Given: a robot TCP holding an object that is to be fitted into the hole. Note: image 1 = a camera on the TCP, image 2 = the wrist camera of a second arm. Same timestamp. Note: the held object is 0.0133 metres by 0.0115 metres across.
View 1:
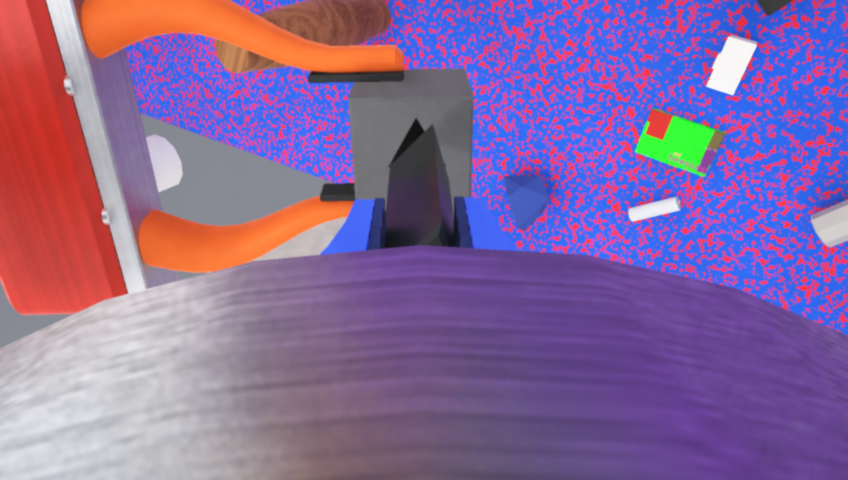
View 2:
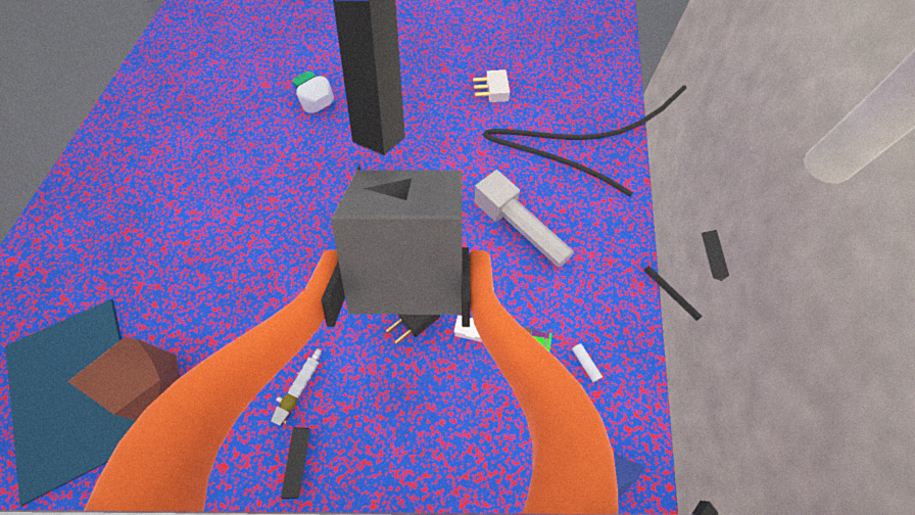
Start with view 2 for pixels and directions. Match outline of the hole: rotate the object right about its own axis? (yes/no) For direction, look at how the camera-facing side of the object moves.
yes
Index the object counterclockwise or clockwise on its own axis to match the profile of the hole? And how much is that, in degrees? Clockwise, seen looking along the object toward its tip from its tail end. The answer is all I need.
counterclockwise, 14.9°
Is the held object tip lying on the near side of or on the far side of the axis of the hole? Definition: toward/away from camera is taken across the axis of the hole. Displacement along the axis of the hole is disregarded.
far side
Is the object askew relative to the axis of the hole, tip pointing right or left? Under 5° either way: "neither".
neither
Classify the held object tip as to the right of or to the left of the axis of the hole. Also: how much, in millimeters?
left, 2.2 mm
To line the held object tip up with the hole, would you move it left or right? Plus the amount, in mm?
right, 2.2 mm
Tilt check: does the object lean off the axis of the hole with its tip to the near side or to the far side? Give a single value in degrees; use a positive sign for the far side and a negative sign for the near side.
0.0
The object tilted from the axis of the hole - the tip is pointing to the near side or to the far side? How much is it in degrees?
0.0°
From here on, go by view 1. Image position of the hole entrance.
(416, 150)
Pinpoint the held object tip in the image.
(423, 155)
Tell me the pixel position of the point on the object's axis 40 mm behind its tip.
(427, 240)
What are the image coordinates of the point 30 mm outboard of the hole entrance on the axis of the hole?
(417, 203)
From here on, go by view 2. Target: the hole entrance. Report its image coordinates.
(393, 188)
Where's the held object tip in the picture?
(381, 147)
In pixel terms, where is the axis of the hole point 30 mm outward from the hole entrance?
(382, 62)
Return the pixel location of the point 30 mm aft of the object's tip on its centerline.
(366, 8)
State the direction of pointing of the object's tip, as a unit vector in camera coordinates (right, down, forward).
[0.00, 0.84, 0.55]
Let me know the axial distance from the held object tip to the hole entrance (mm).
10.3 mm
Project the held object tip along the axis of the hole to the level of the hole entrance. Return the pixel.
(384, 186)
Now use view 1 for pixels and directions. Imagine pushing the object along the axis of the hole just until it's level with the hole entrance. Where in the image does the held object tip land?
(423, 140)
